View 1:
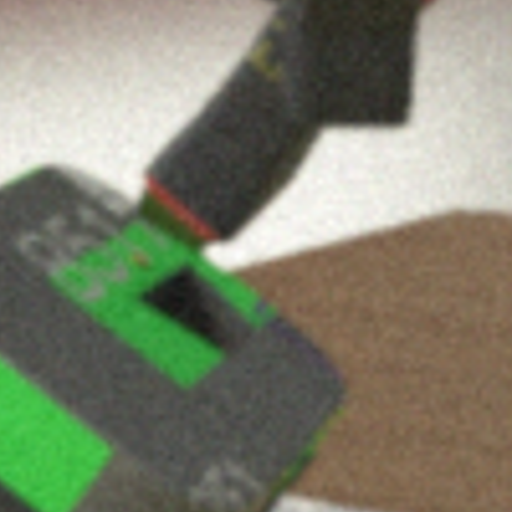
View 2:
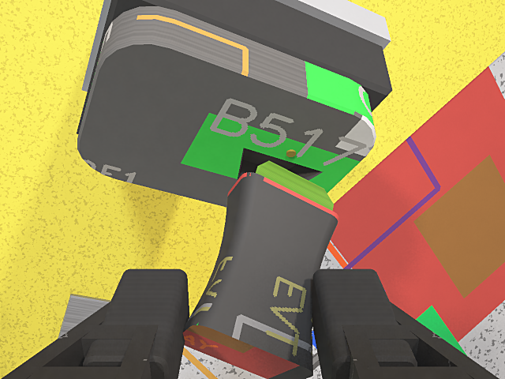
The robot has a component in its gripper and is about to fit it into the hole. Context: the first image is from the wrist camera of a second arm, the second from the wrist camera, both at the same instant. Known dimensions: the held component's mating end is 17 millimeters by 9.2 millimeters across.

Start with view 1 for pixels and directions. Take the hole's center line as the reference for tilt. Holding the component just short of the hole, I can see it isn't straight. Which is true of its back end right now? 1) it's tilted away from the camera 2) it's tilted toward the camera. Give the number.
2
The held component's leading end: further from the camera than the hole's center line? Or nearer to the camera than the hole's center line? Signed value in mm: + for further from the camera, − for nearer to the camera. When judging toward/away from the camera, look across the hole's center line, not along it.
+0.7
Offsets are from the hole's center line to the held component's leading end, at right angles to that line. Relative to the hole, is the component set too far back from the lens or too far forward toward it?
Too far back from the lens, 0.7 mm.
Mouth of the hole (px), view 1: (202, 311)
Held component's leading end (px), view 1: (188, 217)
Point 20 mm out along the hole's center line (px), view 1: (314, 159)
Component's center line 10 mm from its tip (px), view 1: (239, 150)
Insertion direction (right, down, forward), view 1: [-0.56, 0.75, 0.35]
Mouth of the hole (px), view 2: (272, 174)
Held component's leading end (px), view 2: (288, 183)
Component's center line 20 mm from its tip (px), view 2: (267, 267)
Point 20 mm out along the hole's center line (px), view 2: (275, 254)
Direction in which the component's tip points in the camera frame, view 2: [0.24, -0.77, 0.59]
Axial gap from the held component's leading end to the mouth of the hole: 7.1 mm
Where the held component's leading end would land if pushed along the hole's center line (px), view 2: (287, 156)
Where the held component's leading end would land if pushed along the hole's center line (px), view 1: (149, 270)
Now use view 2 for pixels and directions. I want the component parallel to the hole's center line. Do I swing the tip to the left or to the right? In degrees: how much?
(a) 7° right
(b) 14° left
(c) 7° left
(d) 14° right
b
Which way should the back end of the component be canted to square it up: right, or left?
It should be canted right.
